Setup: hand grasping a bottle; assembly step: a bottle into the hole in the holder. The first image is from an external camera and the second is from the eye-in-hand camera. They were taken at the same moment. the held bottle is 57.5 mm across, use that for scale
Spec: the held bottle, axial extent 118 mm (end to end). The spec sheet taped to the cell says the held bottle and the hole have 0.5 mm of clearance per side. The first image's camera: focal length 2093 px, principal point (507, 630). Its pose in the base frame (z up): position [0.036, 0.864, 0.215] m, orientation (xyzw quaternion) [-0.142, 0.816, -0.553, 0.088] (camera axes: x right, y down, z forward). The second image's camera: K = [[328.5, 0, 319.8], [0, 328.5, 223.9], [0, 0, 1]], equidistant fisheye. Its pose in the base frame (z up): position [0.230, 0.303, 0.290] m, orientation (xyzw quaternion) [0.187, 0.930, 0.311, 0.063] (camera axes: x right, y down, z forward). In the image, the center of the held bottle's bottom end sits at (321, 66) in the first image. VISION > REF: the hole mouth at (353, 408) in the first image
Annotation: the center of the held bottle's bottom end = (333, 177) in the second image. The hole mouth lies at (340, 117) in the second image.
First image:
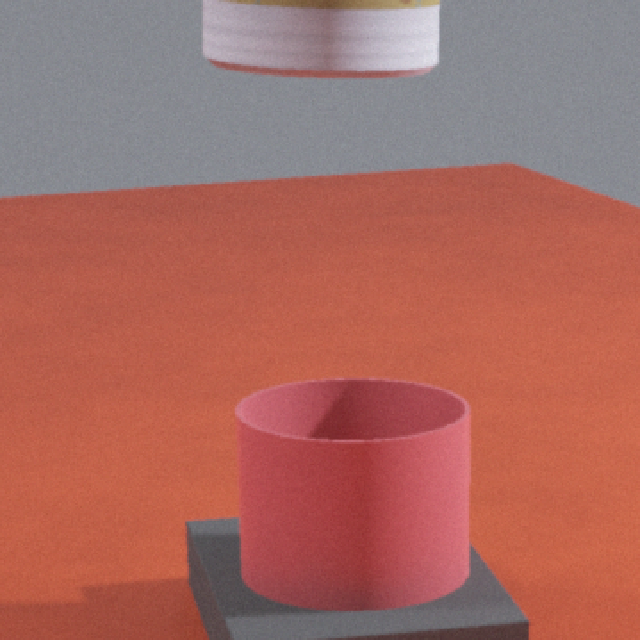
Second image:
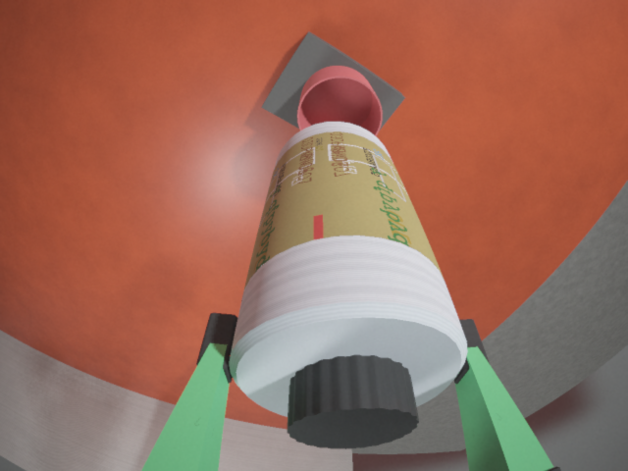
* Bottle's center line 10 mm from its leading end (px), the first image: (321, 24)
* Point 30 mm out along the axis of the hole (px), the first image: (351, 294)
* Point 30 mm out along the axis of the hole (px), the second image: (342, 132)
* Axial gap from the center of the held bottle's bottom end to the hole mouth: 86.2 mm
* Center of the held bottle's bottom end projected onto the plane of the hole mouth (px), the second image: (329, 119)
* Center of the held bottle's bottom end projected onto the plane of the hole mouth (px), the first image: (327, 403)

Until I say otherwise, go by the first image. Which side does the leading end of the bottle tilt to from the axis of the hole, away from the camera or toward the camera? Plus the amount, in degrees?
Toward, 1°

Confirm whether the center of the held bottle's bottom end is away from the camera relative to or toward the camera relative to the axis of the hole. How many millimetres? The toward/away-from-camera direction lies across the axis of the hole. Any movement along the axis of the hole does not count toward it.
Away, 4.4 mm

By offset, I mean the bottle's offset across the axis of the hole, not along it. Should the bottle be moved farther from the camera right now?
No

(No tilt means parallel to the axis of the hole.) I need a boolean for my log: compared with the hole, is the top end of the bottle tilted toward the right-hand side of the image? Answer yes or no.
yes

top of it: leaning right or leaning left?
right
